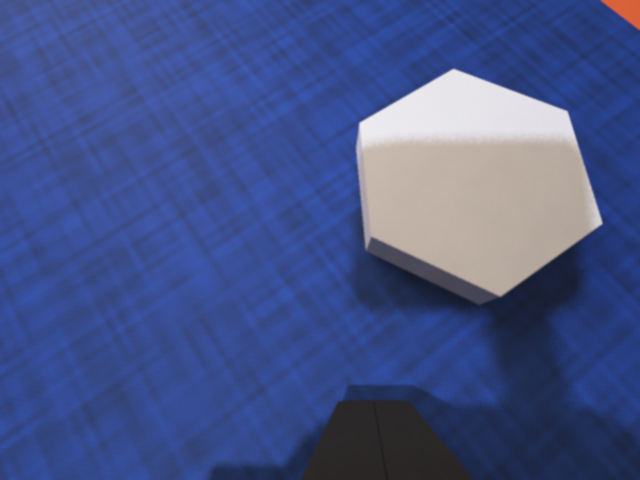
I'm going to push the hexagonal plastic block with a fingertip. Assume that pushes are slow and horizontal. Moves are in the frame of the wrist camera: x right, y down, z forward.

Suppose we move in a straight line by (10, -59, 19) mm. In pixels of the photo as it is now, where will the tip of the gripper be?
(398, 156)

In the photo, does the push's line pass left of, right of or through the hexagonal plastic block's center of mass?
Left of it

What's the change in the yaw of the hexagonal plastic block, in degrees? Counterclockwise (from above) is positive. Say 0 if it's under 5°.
-31
